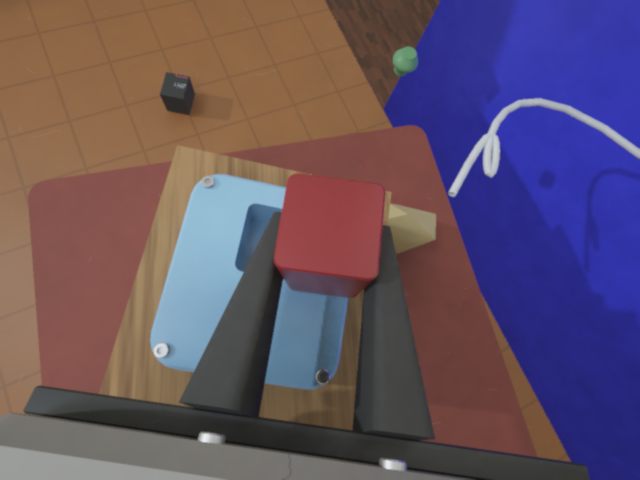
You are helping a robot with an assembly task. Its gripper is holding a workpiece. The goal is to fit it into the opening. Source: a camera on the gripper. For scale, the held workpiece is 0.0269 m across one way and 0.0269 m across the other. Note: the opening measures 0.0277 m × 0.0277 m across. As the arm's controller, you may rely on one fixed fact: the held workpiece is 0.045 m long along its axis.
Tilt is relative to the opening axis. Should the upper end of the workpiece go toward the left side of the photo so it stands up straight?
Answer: No

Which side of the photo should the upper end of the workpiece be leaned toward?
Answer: The right.

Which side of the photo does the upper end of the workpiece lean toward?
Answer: The left.

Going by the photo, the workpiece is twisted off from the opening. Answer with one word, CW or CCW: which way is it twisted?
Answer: CCW

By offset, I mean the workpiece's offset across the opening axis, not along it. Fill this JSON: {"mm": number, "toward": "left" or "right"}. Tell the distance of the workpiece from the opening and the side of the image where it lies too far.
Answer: {"mm": 19.2, "toward": "right"}

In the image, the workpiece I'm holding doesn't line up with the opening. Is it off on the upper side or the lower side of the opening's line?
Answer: lower

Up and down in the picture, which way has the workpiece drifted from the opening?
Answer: Down
